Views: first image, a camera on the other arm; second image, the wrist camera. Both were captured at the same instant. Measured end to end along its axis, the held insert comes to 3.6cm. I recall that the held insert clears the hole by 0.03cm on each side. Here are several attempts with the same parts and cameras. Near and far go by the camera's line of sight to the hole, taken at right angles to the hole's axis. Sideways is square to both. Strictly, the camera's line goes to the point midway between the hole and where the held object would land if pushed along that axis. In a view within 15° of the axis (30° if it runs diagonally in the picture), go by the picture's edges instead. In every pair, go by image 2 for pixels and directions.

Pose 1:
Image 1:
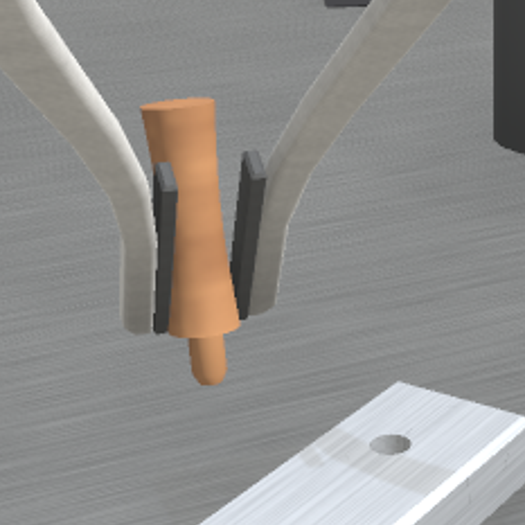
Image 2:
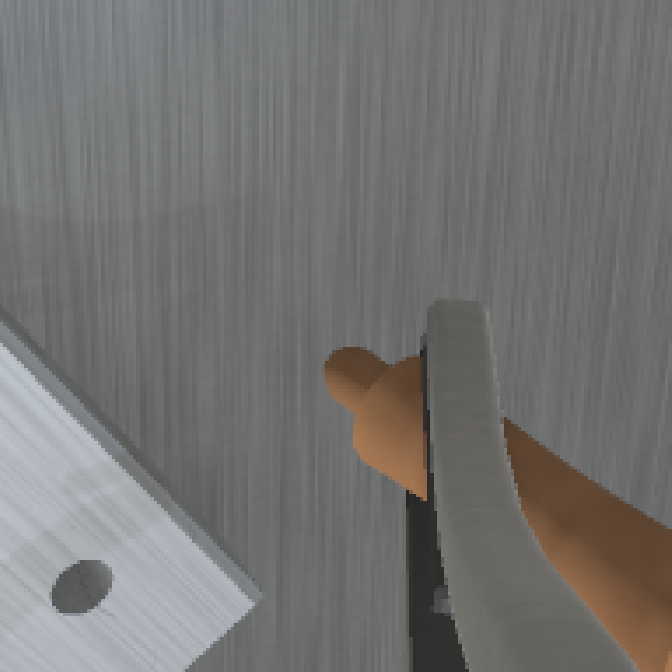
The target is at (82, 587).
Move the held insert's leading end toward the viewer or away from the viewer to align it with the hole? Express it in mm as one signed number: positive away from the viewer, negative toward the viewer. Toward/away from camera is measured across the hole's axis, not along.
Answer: 4.2

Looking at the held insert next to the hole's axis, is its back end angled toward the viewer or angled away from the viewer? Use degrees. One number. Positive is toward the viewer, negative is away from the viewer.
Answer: -5

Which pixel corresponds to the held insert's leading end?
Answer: (338, 364)

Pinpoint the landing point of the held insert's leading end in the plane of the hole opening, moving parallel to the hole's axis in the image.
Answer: (319, 345)

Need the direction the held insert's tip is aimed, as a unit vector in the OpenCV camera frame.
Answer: [-0.60, -0.35, 0.72]

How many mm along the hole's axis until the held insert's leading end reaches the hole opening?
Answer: 3.0 mm

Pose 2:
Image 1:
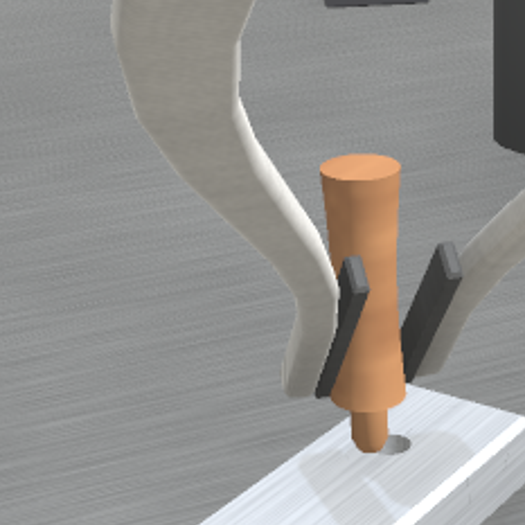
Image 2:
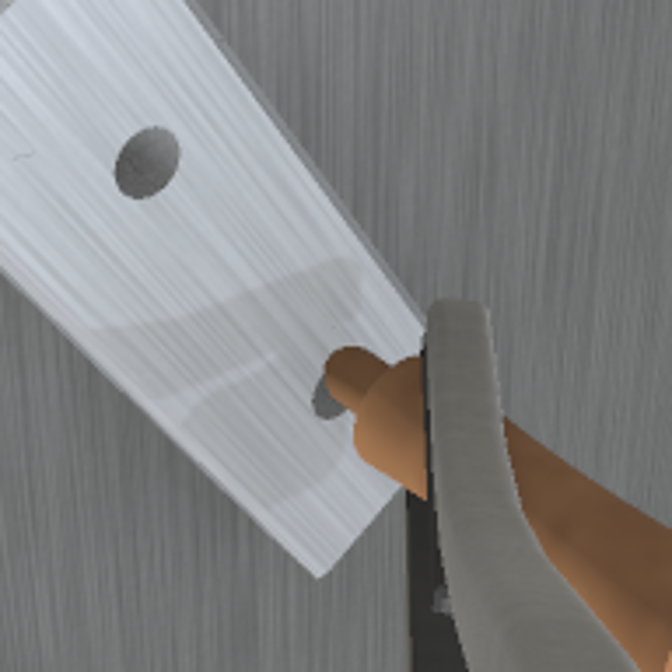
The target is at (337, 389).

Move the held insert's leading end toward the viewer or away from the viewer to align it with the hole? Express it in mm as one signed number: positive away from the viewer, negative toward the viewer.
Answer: 2.4

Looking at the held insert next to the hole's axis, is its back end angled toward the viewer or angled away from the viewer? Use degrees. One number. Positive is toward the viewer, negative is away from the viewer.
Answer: 0

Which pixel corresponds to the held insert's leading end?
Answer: (338, 364)

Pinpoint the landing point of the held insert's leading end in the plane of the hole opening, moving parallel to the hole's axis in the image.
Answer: (334, 361)

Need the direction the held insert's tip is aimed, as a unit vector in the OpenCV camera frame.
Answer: [-0.60, -0.35, 0.72]

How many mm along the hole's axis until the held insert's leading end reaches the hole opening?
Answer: 0.5 mm

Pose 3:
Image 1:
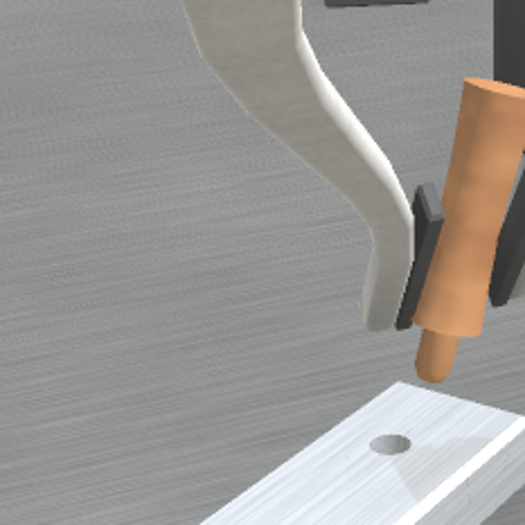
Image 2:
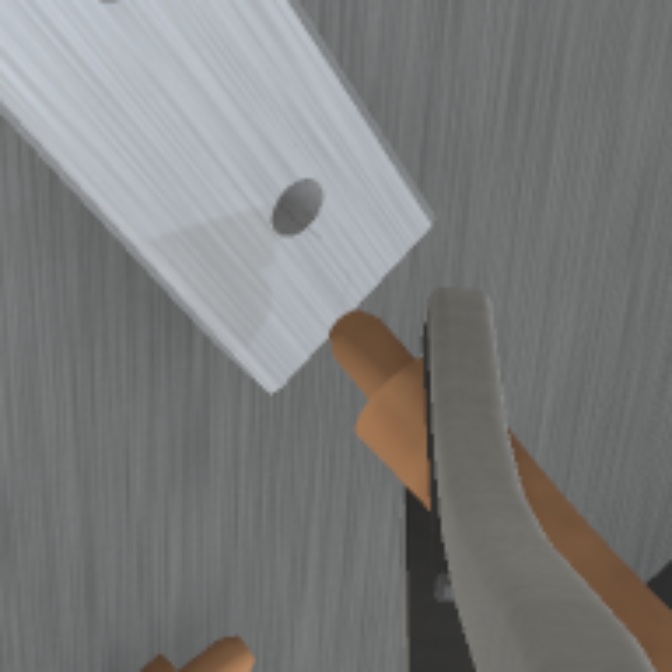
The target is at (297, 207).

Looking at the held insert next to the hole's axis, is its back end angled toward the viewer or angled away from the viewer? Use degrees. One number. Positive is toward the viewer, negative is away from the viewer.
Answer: -13

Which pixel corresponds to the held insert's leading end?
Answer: (344, 323)

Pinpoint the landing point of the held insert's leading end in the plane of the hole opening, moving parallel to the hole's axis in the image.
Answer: (270, 263)

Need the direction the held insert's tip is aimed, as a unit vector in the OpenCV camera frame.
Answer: [-0.58, -0.64, 0.50]

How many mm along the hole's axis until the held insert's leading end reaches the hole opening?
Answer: 9.1 mm

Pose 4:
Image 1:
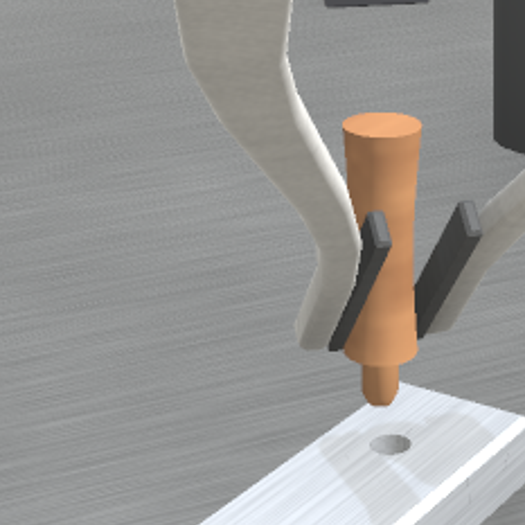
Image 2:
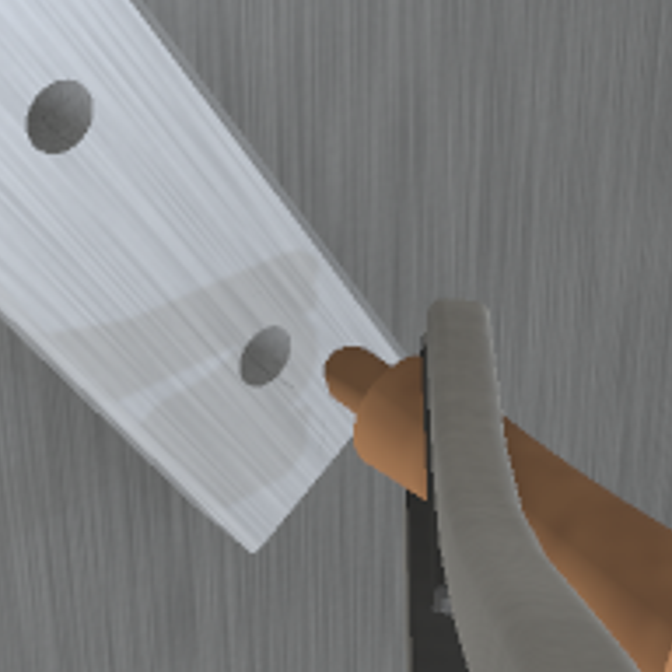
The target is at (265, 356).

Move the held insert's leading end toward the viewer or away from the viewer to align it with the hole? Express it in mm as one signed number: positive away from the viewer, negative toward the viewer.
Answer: -3.0

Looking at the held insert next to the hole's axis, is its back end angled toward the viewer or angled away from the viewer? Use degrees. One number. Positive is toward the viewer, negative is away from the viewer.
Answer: 0

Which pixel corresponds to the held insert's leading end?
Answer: (338, 364)

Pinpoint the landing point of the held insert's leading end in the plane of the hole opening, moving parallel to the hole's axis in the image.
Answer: (304, 342)

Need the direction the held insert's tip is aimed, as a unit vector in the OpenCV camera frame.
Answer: [-0.60, -0.35, 0.72]

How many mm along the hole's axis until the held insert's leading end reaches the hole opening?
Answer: 4.0 mm

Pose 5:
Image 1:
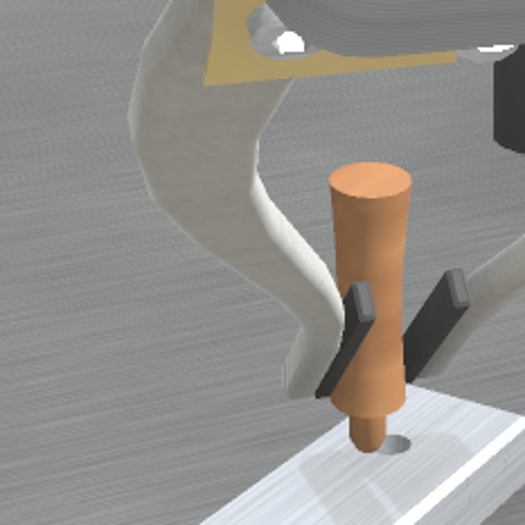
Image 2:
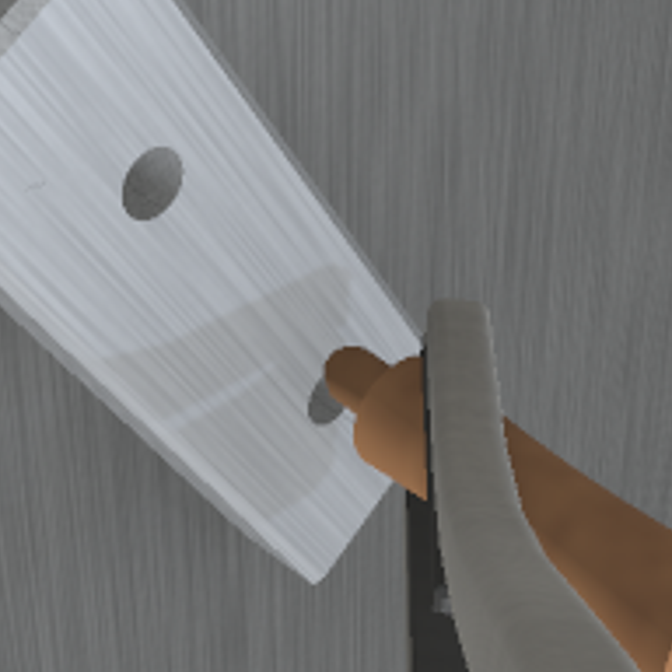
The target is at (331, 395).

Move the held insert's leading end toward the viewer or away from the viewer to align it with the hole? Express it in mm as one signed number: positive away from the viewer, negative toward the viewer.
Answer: 1.7

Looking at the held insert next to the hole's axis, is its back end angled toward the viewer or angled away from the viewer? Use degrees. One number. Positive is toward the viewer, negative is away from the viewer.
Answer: 5

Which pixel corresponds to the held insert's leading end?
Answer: (338, 364)

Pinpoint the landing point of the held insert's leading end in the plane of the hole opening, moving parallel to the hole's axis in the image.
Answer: (335, 363)

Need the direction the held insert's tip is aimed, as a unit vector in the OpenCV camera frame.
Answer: [-0.60, -0.35, 0.72]

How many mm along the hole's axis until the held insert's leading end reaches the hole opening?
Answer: 0.3 mm
